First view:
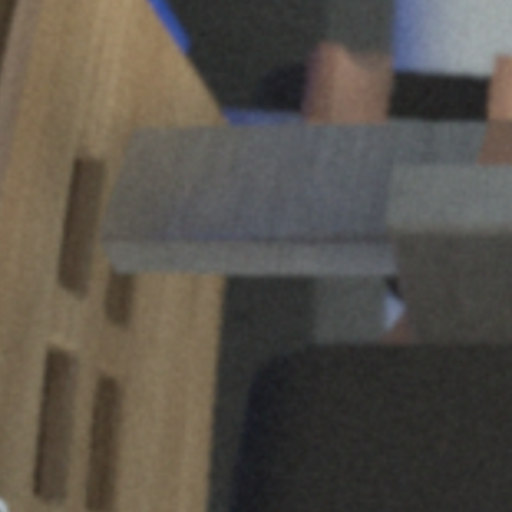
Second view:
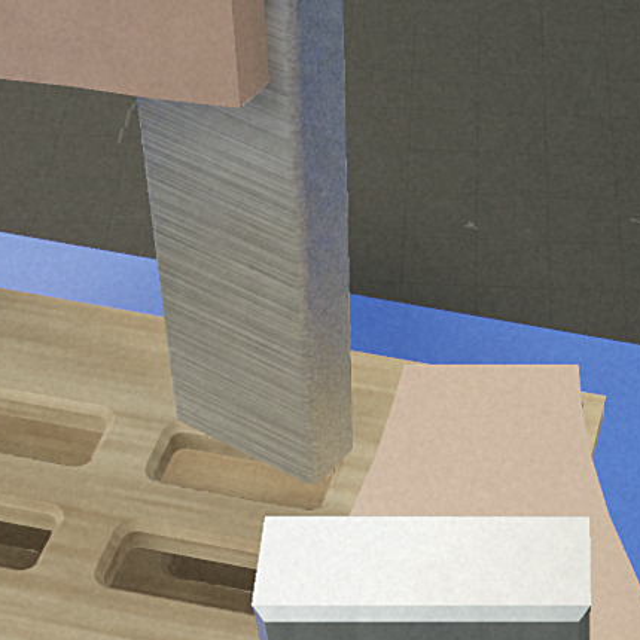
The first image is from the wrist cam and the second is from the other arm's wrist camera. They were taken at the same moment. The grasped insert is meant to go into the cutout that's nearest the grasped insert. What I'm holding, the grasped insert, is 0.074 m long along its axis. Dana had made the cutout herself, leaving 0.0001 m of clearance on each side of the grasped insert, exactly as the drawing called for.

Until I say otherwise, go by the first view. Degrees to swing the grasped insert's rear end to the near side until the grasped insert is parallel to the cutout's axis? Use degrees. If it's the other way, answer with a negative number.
-1

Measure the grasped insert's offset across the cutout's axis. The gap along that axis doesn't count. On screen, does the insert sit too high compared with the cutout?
Yes

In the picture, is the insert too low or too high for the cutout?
It's too high in the picture.

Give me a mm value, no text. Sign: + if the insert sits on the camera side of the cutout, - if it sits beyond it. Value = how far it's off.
-1

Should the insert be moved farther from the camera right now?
No

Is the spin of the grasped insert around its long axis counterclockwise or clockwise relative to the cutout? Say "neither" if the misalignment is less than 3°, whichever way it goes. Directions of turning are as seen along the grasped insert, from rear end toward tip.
Clockwise

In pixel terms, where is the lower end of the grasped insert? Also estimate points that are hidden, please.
[126, 198]

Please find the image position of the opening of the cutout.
[82, 216]

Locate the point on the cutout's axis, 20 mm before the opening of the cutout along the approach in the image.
[210, 217]

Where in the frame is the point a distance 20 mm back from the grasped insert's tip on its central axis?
[257, 197]

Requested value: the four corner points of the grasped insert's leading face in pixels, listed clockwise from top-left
[135, 123], [152, 164], [117, 276], [97, 236]

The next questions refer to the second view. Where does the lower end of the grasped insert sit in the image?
[264, 430]

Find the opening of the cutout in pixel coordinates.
[245, 464]

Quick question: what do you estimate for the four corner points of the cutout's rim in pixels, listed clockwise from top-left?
[173, 424], [339, 454], [319, 506], [149, 475]

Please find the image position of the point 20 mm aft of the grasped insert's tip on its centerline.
[254, 302]

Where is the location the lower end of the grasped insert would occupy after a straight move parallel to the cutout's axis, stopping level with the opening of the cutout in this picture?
[267, 468]

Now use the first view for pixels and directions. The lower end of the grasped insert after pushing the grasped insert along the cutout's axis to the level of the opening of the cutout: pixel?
[84, 198]
